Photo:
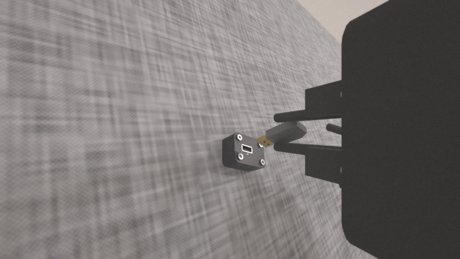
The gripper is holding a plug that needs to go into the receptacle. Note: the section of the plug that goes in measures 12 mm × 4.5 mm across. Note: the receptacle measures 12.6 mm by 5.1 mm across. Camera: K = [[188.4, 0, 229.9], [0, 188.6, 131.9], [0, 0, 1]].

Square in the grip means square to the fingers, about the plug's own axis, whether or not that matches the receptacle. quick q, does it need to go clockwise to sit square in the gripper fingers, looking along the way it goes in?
no
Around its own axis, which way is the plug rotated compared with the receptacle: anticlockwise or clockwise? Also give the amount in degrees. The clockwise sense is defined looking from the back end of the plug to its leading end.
Unclear from this view: probably between 16° clockwise and 13° anticlockwise. I'd look again from closer, or from another side.
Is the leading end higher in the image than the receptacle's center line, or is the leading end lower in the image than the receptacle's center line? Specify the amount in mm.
0 mm
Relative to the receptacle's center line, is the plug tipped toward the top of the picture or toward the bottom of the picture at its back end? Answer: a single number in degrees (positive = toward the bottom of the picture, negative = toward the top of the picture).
0
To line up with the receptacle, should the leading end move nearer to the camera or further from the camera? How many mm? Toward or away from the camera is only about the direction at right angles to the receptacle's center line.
0 mm
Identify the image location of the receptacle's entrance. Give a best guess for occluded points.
(247, 148)
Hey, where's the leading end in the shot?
(261, 142)
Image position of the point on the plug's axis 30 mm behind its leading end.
(290, 131)
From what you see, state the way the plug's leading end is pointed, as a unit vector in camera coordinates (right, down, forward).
[-0.65, 0.34, 0.68]
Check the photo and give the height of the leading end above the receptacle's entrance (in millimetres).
18 mm
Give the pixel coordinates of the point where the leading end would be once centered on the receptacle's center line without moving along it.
(261, 143)
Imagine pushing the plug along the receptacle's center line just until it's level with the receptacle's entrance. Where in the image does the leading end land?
(246, 148)
